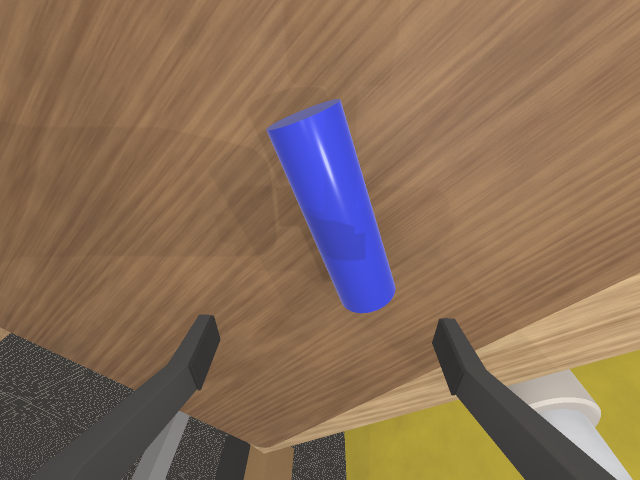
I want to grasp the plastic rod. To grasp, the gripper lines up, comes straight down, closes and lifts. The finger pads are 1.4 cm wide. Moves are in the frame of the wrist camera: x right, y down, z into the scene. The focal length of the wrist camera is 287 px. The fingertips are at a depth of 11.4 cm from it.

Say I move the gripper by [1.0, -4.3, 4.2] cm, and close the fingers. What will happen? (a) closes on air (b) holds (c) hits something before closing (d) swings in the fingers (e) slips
e

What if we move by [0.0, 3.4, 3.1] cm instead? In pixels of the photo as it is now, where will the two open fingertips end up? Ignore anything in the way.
[239, 376] and [410, 379]

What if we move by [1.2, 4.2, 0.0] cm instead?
[247, 431] and [465, 437]
